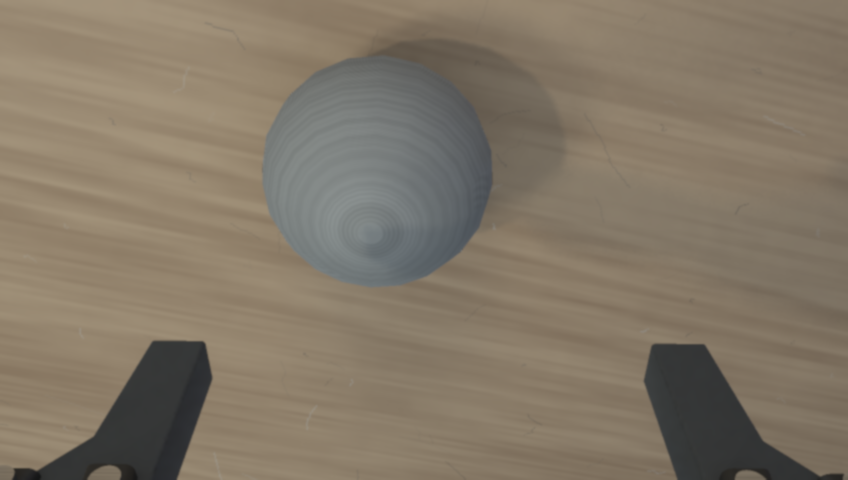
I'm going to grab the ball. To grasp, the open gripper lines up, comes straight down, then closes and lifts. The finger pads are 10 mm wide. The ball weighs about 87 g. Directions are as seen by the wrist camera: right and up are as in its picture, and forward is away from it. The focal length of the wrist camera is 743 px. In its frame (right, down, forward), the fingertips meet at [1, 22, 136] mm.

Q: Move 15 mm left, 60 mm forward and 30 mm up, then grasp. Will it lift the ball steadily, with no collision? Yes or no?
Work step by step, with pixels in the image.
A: Open fingertips: [218, 212] and [521, 213]
Their height above the table: 54 mm
Way in: clear.
The fingers overlap it by 11 mm from their tips.
They meet a corner or a slope.
That's too steep for friction to hold.
Answer: No

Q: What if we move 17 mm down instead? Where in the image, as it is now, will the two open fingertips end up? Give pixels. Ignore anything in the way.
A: [209, 451] and [647, 454]

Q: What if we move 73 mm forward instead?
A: [284, 318] and [568, 320]

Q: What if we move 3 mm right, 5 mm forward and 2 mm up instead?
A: [231, 348] and [655, 350]

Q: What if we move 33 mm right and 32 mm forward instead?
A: [394, 338] and [750, 340]
